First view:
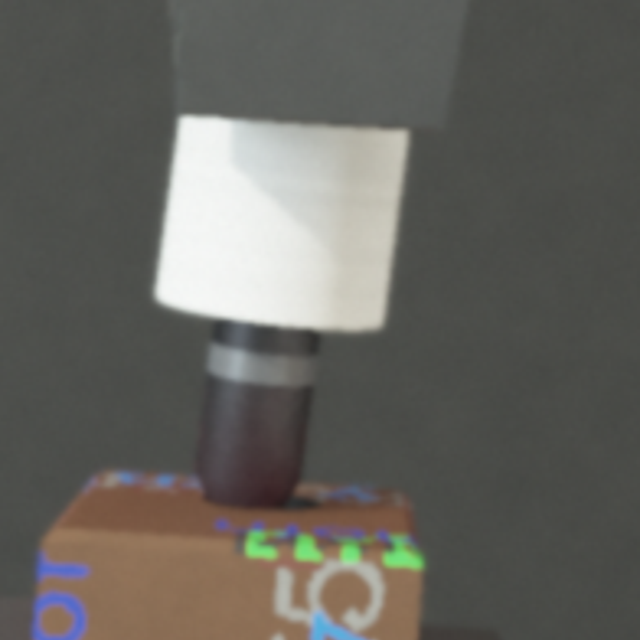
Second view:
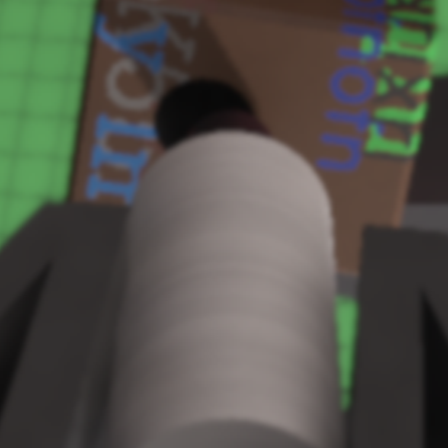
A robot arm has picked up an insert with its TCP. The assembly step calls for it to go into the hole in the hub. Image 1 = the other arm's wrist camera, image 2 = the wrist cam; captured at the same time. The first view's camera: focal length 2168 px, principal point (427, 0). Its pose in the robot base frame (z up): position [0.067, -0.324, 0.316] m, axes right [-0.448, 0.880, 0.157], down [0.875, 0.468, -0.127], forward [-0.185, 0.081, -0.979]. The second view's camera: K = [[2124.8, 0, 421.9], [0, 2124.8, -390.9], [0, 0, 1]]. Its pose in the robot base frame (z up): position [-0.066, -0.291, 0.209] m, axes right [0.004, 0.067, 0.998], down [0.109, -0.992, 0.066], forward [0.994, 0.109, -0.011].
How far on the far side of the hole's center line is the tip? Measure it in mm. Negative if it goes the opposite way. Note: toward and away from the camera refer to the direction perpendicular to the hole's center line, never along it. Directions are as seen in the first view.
-2

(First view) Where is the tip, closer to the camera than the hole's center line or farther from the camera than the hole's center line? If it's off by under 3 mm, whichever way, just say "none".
none

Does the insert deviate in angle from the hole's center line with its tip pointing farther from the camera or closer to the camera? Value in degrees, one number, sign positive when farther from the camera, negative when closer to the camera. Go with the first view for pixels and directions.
+2.9

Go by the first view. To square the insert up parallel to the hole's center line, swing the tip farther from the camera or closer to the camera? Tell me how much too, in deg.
2.9 degrees closer

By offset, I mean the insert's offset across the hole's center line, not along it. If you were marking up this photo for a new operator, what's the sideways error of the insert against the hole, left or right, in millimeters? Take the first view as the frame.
Left, 1 mm

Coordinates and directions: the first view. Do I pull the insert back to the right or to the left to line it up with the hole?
right

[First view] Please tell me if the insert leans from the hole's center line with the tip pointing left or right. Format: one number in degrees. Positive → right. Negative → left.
-3.3

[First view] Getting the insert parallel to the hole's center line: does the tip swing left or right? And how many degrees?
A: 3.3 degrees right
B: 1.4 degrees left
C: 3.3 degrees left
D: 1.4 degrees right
A
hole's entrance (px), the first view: (261, 500)
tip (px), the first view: (244, 499)
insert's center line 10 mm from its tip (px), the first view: (269, 313)
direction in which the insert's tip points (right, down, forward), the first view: [-0.13, 0.99, -0.04]
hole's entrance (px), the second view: (204, 122)
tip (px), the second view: (229, 141)
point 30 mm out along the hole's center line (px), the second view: (159, 434)
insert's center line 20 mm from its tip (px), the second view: (227, 318)
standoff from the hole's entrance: 0 mm
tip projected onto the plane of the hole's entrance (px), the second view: (230, 139)
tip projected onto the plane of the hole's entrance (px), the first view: (243, 504)
